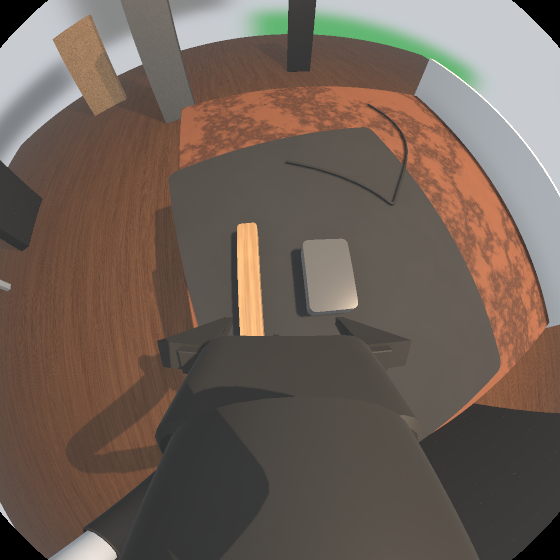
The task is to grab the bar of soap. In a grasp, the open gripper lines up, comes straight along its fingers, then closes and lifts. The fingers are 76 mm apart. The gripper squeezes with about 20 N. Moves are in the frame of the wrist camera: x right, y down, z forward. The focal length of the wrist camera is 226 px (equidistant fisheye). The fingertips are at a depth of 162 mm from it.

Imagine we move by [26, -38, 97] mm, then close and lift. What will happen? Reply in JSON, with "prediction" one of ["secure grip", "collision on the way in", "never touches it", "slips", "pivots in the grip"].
{"prediction": "collision on the way in"}

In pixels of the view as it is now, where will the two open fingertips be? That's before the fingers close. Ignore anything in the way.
[272, 273] and [337, 273]

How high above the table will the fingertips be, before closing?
6 mm

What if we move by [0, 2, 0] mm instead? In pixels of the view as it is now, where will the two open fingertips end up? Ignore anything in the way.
[232, 323] and [335, 323]

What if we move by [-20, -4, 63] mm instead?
[226, 305] and [301, 306]

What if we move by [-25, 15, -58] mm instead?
[166, 364] and [312, 371]

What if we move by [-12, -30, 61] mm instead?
[232, 279] and [308, 280]
